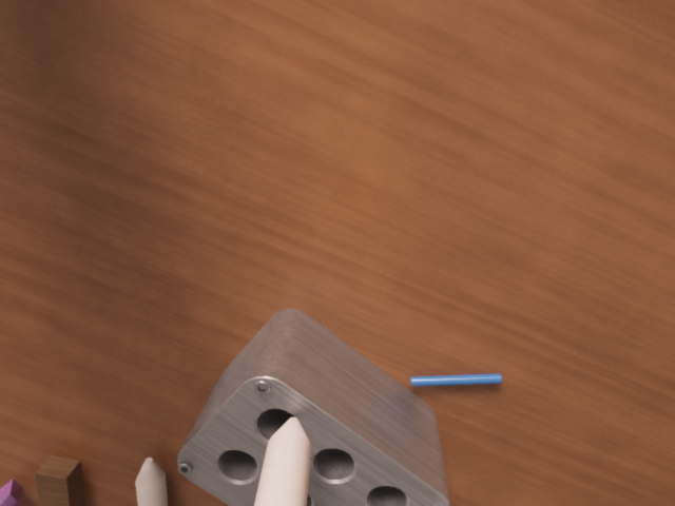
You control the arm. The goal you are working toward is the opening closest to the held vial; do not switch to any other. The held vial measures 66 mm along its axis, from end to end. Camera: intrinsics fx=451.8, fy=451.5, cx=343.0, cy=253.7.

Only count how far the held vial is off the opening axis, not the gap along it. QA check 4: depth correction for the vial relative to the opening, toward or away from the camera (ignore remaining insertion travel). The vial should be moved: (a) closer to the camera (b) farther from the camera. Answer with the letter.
b
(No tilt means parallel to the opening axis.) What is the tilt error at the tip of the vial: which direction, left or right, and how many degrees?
Left, 4°
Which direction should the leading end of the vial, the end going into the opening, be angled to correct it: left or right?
right
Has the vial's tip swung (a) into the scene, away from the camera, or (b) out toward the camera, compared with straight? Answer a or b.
a
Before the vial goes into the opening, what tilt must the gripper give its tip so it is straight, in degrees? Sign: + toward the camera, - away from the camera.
+4°
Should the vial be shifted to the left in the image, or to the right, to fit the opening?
It should be shifted to the left.
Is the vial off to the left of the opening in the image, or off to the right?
It's off to the right.
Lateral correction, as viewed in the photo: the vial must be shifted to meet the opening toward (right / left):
Left
